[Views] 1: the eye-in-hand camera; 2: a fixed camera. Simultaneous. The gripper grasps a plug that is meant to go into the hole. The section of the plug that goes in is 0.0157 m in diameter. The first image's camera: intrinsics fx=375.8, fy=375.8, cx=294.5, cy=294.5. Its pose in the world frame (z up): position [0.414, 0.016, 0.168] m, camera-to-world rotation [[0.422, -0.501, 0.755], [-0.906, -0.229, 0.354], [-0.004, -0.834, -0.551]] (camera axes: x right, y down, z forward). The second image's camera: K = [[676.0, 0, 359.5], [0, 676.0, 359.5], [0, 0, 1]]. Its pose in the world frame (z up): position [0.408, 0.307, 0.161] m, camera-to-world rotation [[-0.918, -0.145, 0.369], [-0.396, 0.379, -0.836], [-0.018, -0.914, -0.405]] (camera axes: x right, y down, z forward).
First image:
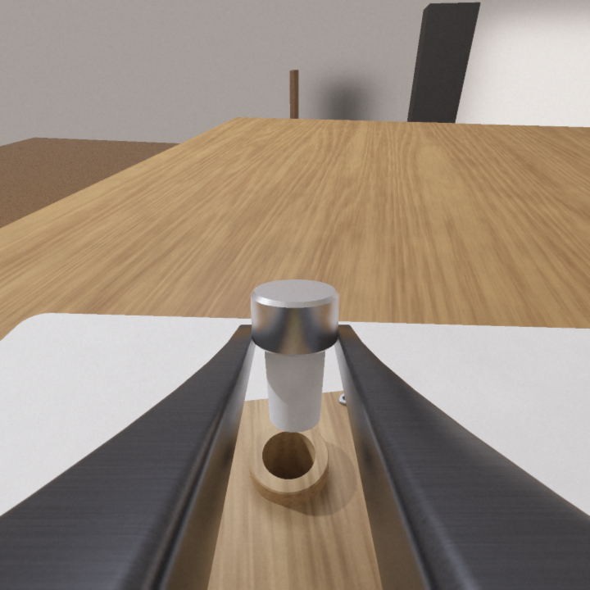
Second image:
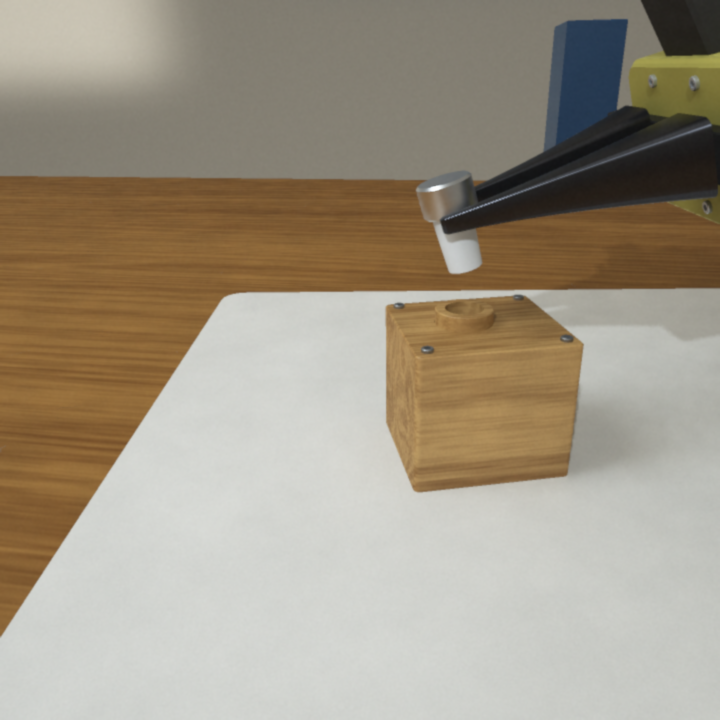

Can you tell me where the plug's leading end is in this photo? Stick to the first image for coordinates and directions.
(294, 416)
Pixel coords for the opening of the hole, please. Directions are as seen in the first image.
(288, 453)
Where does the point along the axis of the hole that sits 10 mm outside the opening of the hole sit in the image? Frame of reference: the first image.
(288, 432)
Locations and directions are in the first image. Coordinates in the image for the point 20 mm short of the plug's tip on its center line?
(294, 350)
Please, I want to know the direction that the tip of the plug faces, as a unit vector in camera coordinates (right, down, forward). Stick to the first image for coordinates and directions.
[0.00, 0.96, 0.29]
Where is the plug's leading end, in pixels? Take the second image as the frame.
(465, 266)
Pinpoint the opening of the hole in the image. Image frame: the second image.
(464, 308)
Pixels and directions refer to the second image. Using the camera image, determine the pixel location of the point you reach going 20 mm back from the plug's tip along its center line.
(453, 220)
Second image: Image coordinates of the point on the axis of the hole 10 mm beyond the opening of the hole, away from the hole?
(465, 285)
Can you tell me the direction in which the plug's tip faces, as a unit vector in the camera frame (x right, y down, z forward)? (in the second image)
[0.30, 0.87, 0.39]
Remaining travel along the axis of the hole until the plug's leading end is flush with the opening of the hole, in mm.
17.2 mm
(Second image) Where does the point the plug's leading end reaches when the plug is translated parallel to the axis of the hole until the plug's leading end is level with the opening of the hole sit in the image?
(463, 306)
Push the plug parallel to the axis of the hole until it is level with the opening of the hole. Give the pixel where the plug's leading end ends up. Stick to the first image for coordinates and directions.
(295, 453)
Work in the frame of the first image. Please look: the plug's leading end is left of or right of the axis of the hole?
Right
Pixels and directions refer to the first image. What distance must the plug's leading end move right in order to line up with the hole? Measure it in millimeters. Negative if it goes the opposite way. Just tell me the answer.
-1.9
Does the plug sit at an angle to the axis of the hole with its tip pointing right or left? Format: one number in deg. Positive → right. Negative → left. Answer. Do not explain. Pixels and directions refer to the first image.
-1
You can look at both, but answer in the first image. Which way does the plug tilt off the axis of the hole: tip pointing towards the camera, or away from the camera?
Towards
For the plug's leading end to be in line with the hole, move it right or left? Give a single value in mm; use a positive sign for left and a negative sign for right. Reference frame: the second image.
-0.4
